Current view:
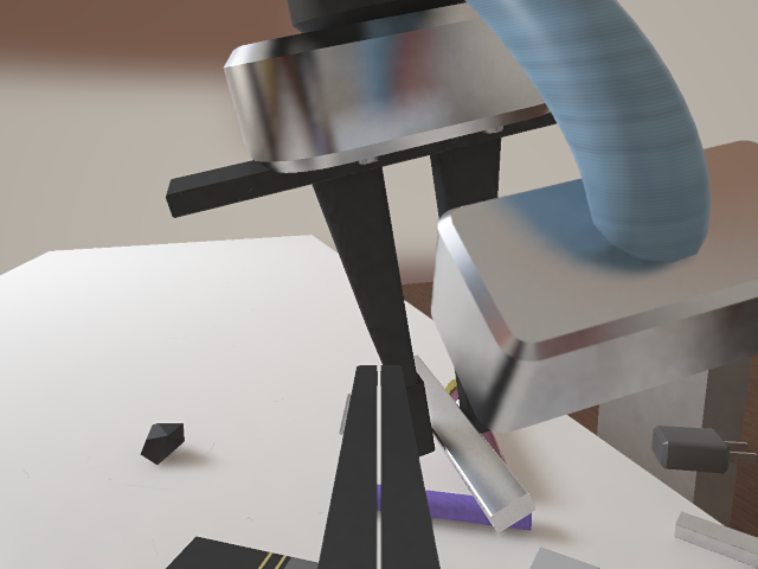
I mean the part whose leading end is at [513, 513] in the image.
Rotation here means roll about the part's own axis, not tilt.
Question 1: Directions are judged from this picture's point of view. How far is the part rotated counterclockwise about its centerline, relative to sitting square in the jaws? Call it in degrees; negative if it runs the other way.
13
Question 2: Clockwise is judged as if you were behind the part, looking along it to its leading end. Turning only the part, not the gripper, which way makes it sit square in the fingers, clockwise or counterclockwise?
counterclockwise
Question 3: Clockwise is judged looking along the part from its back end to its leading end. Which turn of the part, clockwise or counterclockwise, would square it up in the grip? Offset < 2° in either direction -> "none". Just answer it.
counterclockwise
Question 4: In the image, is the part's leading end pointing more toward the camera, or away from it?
toward
